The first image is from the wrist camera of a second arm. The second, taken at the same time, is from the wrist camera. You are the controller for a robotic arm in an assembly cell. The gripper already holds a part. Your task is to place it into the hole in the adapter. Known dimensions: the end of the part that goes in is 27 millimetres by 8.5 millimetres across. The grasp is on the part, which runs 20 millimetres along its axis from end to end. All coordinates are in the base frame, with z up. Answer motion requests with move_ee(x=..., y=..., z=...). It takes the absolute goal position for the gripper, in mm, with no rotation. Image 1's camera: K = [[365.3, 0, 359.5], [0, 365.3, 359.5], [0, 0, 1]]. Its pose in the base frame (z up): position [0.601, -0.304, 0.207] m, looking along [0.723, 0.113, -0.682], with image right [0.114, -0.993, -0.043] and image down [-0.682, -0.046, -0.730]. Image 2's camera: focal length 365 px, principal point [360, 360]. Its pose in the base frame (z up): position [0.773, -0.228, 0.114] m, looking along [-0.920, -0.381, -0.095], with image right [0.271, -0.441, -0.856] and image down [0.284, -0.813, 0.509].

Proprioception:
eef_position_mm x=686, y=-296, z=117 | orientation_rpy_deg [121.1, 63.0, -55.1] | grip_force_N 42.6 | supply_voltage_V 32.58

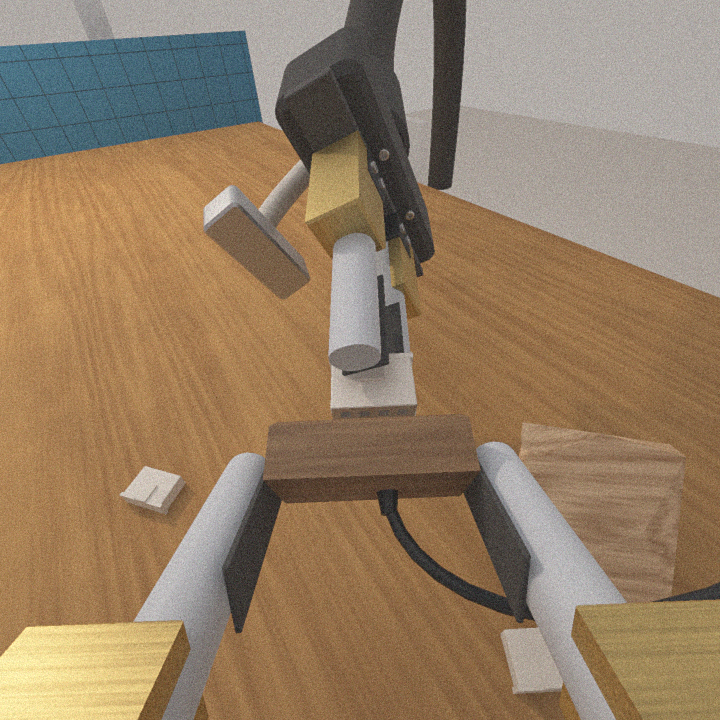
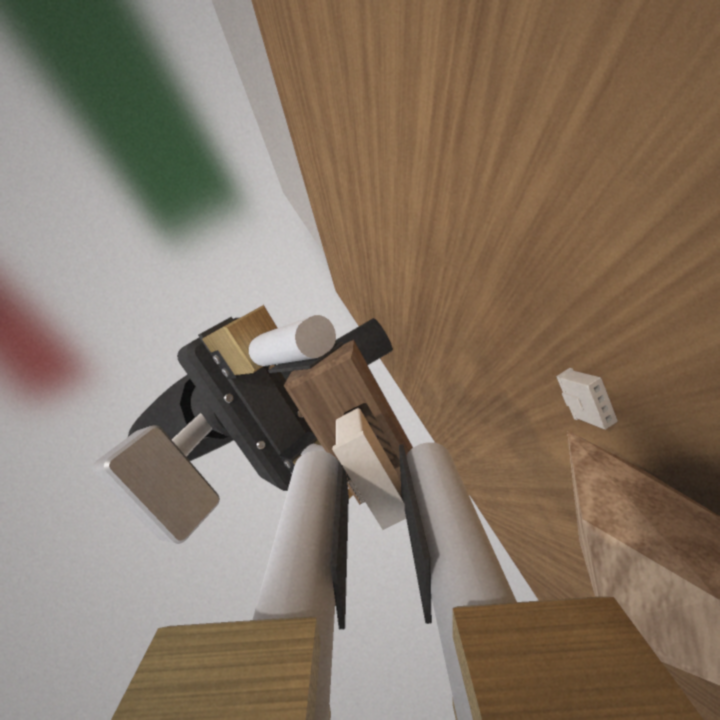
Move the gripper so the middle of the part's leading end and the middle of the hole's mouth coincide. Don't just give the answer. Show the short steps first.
Now at x=686, y=-296, z=117
Move by x=-7, y=-4, z=-3
x: 686 - 7 = 679
y: -296 - 4 = -300
z: 117 - 3 = 114
Final answer: move_ee(x=679, y=-300, z=114)
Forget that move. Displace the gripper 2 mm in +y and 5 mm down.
move_ee(x=686, y=-294, z=112)
